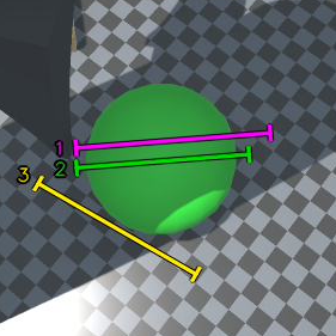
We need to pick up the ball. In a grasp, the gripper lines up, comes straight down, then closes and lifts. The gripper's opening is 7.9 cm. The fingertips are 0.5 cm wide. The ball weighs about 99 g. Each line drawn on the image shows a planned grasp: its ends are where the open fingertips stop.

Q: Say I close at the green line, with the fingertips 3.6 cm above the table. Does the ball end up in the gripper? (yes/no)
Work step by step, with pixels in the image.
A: Open fingertips: (76, 167) and (249, 154)
Way in: clear.
The fingers overlap it by 3.2 cm from their tips.
Width at the pads: 6.7 cm
Once gripped, the pads press on it about 10° from head-on.
Weight: about 99 g
Center of mass: (160, 160), 0.2 cm horizontally from the middle of where it's gripped
The pads can hold that.
Answer: yes
